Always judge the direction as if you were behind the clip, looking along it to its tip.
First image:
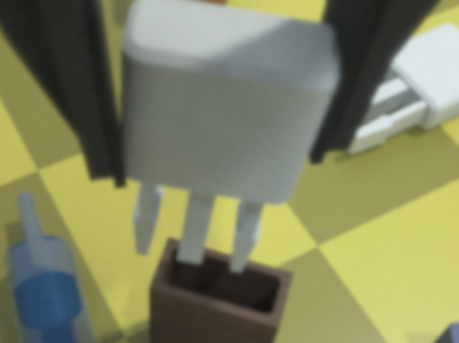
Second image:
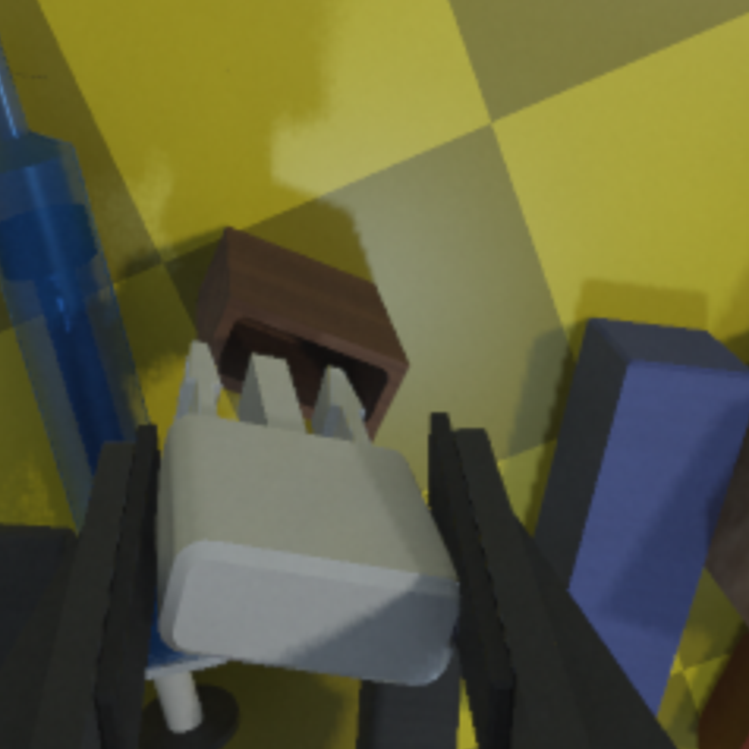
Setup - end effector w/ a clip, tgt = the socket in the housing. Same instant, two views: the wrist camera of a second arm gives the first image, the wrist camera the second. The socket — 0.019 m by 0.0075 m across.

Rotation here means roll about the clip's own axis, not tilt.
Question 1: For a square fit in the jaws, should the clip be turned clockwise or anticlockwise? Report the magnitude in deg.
Anticlockwise, 16.3°

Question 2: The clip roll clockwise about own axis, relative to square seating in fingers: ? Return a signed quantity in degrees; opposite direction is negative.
16.3
